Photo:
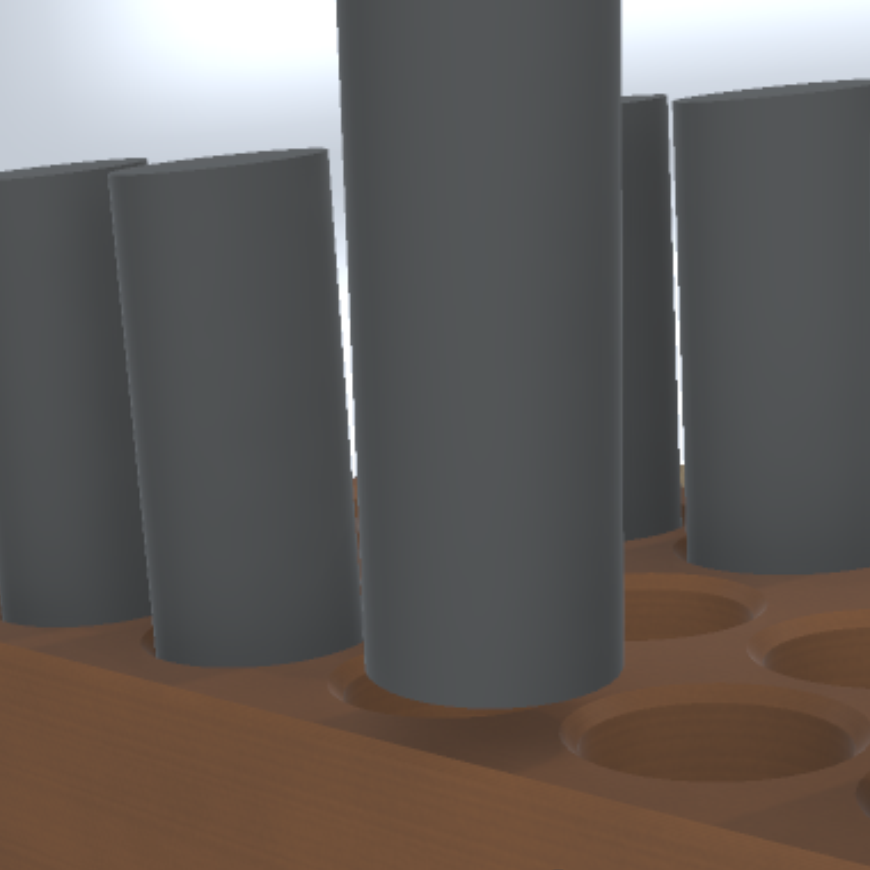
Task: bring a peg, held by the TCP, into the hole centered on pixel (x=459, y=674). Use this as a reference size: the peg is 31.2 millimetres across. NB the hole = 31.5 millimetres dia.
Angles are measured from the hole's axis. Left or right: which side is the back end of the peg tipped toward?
Right
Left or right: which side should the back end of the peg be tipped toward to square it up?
Left
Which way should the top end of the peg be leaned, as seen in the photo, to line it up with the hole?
Left
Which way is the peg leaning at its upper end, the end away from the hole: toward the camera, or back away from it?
Toward the camera
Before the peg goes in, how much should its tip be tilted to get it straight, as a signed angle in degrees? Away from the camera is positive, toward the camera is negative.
-3°
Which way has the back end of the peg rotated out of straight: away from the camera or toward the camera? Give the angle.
Toward the camera, 3°
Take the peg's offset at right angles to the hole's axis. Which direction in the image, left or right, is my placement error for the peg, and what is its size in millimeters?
Right, 4.2 mm
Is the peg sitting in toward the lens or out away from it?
in
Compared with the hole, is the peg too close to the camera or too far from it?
Too close
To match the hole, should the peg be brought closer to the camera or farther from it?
Farther
